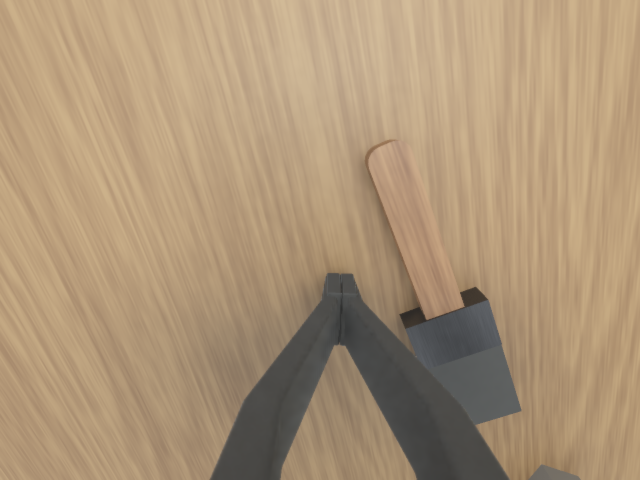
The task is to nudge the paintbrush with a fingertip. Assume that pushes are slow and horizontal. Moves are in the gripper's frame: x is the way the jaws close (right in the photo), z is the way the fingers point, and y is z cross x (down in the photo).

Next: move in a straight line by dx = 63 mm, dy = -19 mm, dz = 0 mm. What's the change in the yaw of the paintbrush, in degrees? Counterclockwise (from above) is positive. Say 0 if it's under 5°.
-32

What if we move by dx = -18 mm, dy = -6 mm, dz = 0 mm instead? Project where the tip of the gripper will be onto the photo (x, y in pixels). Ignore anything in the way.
(300, 284)

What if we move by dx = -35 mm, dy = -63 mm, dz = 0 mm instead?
(262, 158)

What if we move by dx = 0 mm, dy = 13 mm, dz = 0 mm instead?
(337, 320)
